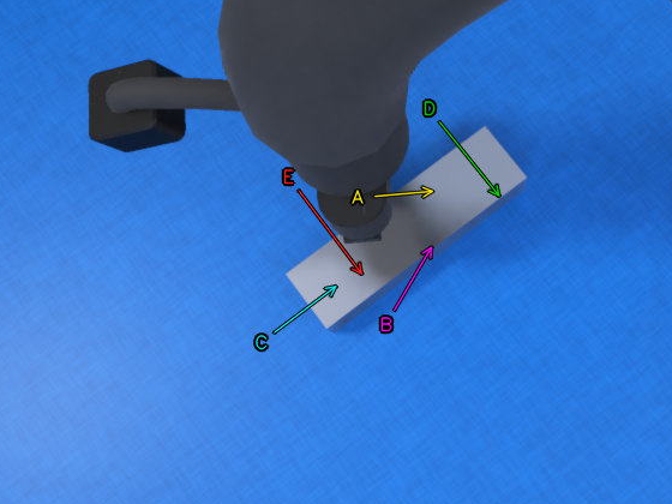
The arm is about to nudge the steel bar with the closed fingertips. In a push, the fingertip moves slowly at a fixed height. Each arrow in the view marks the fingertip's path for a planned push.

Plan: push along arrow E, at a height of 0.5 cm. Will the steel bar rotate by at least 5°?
Yes.
